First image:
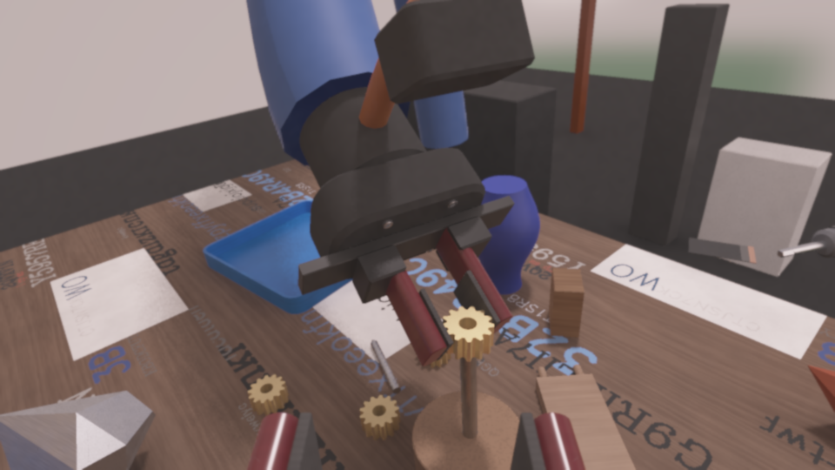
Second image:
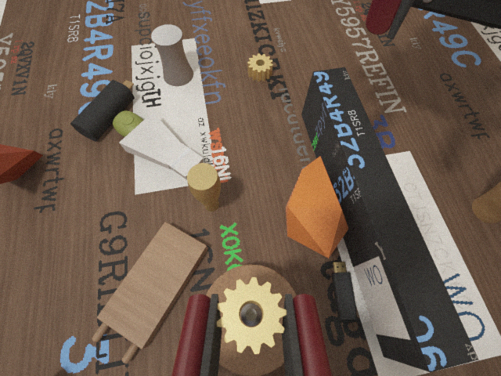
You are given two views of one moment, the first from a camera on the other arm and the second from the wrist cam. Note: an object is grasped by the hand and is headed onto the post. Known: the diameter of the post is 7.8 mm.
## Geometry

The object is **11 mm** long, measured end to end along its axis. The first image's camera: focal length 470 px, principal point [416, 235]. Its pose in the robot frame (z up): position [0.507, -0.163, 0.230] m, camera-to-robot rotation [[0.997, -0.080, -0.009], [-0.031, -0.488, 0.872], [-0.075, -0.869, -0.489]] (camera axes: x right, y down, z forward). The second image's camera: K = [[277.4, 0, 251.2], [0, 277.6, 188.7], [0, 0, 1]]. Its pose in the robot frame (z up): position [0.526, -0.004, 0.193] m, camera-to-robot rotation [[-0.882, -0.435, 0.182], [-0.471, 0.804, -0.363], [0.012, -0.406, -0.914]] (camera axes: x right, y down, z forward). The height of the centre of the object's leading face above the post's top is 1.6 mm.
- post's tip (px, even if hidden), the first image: [467, 345]
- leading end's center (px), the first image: [467, 342]
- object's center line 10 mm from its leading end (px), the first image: [467, 325]
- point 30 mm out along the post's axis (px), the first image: [466, 291]
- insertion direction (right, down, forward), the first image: [0.07, 0.87, 0.49]
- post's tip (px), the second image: [251, 314]
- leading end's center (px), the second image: [251, 315]
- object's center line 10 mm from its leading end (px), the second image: [251, 313]
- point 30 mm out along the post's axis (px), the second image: [252, 315]
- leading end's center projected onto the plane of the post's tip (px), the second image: [251, 315]
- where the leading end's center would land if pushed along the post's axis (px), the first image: [467, 345]
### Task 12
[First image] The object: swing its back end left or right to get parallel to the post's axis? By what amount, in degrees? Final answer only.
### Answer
left, 2°
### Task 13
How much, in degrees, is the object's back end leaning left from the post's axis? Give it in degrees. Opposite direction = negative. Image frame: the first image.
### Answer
-2
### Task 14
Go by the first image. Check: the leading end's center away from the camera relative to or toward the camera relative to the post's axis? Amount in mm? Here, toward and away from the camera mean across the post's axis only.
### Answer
0 mm
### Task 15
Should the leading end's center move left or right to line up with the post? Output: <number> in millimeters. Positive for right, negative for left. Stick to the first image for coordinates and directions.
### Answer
0
